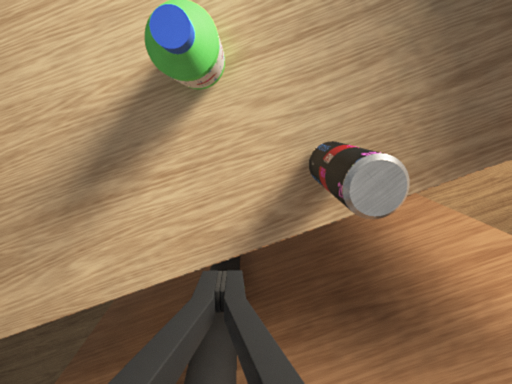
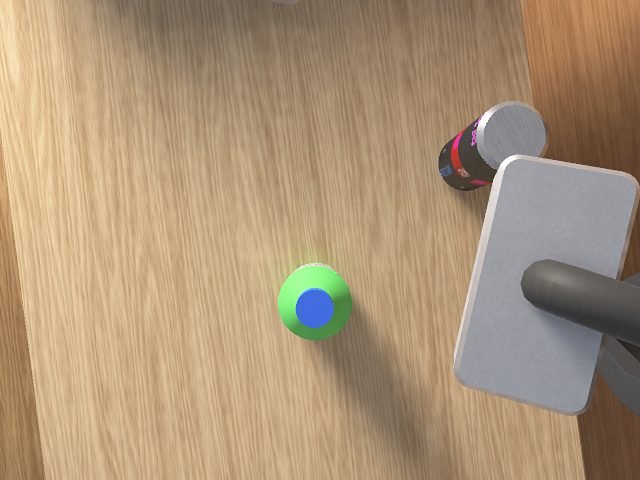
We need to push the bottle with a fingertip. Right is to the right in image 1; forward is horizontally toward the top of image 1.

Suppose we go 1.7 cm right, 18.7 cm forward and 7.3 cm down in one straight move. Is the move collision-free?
Yes
